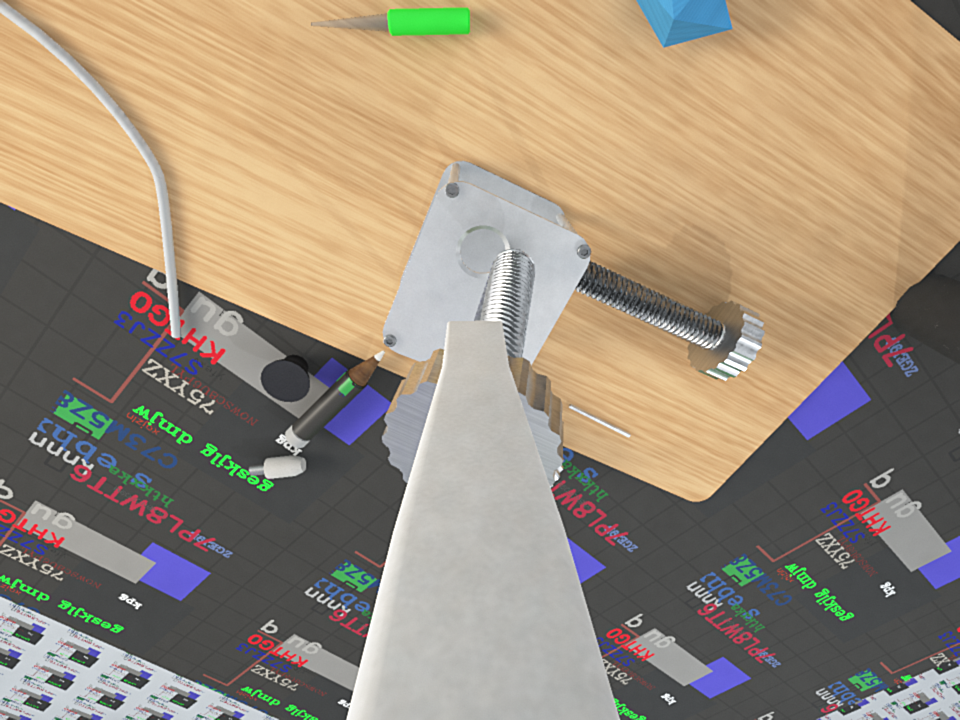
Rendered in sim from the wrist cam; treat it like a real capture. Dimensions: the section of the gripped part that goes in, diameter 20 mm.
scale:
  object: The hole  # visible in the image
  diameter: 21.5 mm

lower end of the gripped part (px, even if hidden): (513, 268)
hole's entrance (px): (482, 252)
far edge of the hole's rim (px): (486, 274)
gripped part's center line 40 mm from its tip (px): (503, 311)
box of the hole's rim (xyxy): [460, 229, 505, 274]
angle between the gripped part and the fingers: 11°
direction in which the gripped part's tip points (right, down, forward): [0.15, -0.56, 0.82]
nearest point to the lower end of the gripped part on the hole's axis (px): (483, 260)
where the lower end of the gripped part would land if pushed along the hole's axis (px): (511, 260)
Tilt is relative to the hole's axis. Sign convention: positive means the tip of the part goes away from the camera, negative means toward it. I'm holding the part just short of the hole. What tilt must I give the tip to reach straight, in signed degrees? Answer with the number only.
4
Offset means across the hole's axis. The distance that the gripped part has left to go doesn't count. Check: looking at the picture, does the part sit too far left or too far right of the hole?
Too far right
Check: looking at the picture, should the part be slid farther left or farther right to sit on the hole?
Farther left
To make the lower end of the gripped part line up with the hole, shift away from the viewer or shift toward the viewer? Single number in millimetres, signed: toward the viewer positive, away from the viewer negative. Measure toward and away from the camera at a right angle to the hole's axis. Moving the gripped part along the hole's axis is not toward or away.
6.0
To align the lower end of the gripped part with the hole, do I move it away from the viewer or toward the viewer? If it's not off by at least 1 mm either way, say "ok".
toward
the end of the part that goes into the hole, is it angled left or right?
right
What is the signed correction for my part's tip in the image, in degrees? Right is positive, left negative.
-11°
